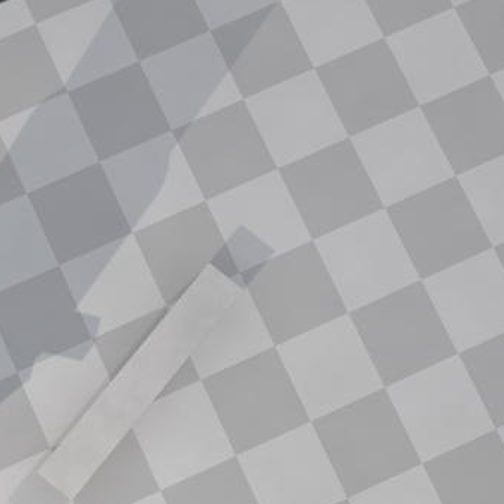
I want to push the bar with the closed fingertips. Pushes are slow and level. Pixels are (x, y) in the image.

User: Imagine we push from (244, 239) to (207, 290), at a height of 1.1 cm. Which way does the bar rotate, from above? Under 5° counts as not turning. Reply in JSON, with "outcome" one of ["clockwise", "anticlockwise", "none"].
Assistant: {"outcome": "none"}

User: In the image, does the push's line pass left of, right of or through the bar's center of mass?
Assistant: Through it

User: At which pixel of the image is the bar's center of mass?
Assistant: (141, 380)

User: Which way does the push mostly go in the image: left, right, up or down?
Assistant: down
